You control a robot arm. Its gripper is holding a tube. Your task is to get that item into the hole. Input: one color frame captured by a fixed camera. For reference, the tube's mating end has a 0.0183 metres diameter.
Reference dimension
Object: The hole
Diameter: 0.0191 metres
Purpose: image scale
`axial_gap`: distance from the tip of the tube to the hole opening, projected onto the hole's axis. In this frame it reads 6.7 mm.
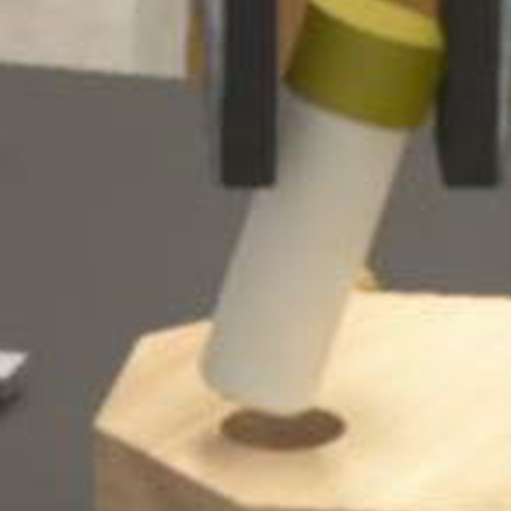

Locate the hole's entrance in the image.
[283, 426]
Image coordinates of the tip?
[253, 388]
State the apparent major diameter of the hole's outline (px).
126 px
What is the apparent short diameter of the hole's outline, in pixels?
48 px
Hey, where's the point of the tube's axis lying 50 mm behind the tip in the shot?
[360, 78]
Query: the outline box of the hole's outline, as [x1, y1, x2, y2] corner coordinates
[220, 403, 346, 450]
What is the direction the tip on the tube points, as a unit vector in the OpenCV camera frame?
[-0.33, 0.93, 0.15]
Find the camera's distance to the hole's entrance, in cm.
45.0 cm
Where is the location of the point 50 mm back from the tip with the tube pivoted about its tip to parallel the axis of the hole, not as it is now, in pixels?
[257, 62]
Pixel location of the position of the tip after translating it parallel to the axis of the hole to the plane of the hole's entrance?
[253, 431]
